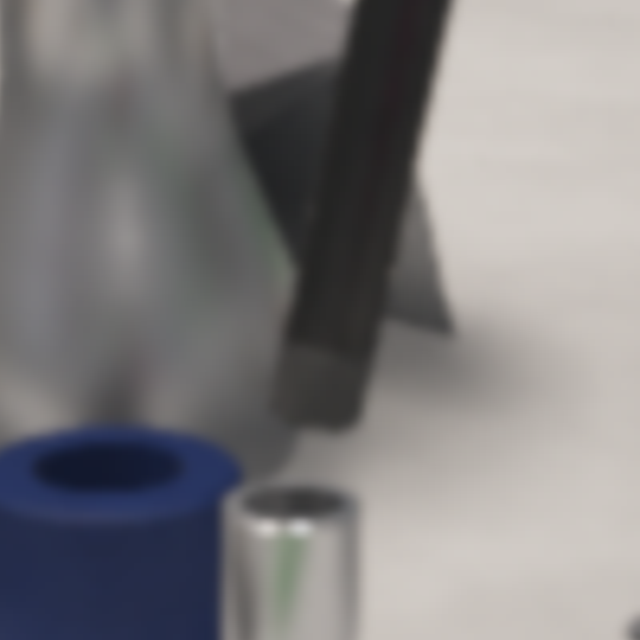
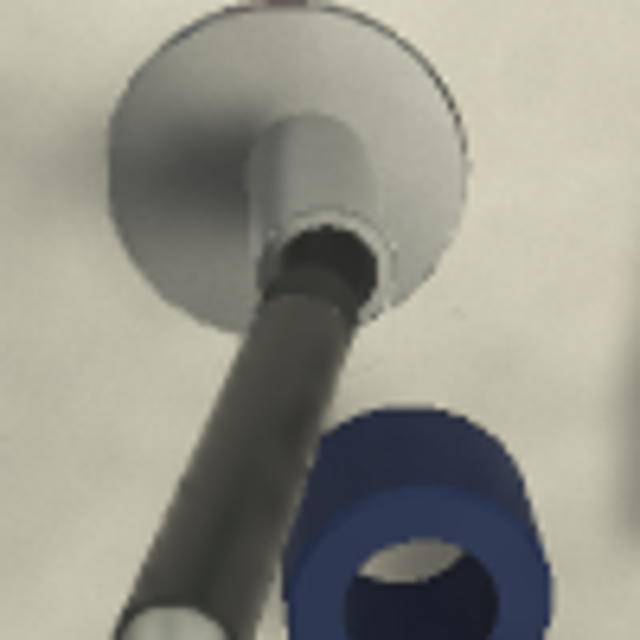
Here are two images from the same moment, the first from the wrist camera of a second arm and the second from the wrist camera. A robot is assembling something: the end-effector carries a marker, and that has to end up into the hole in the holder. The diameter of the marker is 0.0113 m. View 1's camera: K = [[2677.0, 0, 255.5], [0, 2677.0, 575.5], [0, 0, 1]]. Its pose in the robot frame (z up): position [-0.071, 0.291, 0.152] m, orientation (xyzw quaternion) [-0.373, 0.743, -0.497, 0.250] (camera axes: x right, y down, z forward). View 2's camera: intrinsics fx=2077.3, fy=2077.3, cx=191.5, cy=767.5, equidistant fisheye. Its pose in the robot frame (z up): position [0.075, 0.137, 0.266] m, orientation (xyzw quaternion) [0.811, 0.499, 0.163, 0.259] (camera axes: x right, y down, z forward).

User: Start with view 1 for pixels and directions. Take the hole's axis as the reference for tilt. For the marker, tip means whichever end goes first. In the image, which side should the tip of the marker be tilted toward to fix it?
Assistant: Right
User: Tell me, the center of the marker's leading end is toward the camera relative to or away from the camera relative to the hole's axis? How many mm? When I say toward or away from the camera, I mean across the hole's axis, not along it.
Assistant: away, 0.4 mm
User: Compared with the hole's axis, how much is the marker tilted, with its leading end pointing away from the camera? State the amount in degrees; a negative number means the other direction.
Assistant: -2.4
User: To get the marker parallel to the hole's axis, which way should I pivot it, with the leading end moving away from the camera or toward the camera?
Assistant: away
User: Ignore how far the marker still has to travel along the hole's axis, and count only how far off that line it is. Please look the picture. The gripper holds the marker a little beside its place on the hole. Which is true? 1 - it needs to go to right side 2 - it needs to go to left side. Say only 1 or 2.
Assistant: 2
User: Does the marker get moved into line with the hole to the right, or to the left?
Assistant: left
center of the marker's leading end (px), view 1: (313,419)
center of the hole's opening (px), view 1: (293,503)
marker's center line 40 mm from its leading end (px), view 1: (385,83)
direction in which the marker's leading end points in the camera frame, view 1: [-0.20, 0.92, 0.34]
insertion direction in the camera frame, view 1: [0.00, 0.92, 0.38]
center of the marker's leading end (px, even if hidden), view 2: (310,307)
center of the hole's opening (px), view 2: (326,274)
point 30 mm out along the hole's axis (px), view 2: (343,382)
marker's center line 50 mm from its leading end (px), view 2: (230,517)
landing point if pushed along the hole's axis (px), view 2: (306,273)
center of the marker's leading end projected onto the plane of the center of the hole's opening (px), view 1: (312,502)
